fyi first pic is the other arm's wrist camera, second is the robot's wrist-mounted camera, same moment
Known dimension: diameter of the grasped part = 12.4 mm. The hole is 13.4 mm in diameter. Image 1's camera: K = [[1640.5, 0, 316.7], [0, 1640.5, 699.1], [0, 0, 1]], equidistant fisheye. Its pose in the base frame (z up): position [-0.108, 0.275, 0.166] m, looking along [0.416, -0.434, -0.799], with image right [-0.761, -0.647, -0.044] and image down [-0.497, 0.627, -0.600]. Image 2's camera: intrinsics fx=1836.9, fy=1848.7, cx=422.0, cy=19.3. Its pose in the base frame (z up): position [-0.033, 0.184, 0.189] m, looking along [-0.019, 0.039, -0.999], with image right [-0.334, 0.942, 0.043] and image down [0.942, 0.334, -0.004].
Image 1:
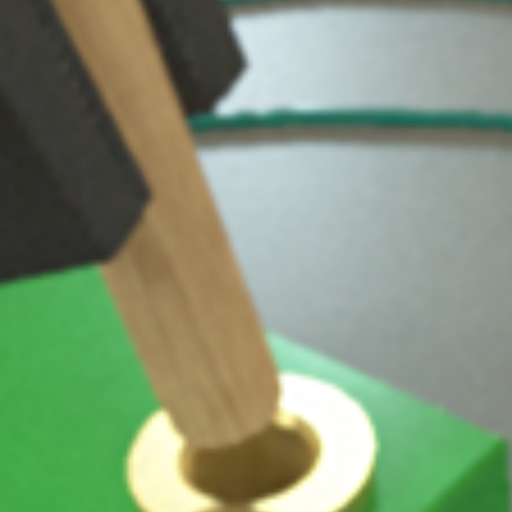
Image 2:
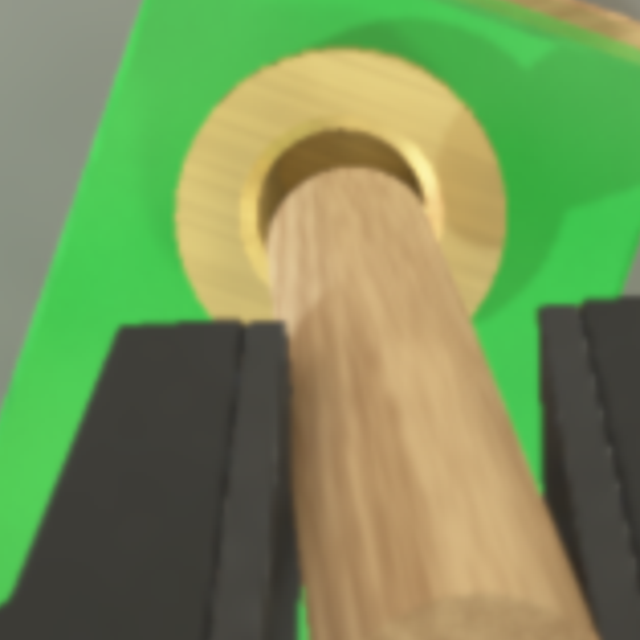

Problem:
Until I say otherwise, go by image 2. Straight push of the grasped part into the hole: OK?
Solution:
Not yet. Tilt the grasped part's rear end 6° left and 7° toward the top of the picture, pivoting on its tip. Move the grasped part 0.9 mm left and 1.1 mm toward the top of the picture. Then push it straight in.
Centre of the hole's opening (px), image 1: x=249, y=453
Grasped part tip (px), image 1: x=226, y=403
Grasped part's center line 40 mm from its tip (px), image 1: x=92, y=80
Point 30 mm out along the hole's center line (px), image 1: x=208, y=216
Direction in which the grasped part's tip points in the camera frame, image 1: [0.25, 0.58, 0.77]
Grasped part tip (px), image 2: x=351, y=249
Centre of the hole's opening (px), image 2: x=341, y=216
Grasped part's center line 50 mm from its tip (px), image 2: x=434, y=583
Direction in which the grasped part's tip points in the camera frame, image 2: [-0.12, -0.19, 0.97]
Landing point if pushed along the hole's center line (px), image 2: x=353, y=231
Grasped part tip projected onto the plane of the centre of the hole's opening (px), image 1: x=236, y=457
